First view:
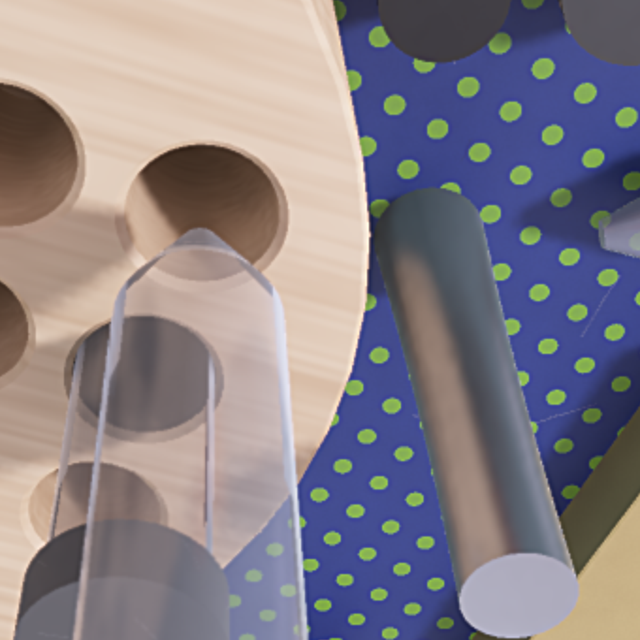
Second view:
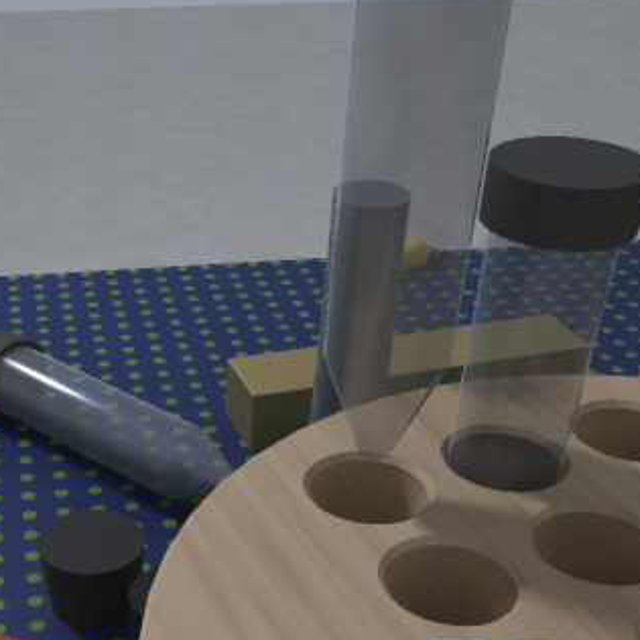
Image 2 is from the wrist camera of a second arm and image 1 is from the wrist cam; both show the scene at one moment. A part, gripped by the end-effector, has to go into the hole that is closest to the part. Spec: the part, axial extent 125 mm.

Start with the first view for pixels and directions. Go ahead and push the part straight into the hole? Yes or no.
Yes. It's lined up and straight, so push it straight in.
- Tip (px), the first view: (199, 245)
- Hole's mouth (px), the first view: (201, 219)
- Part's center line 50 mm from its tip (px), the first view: (195, 427)
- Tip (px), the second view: (373, 452)
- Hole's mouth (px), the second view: (369, 486)
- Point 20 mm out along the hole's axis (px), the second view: (379, 409)
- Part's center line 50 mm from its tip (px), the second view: (402, 234)
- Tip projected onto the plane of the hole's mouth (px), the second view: (369, 486)
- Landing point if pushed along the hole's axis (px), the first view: (200, 218)
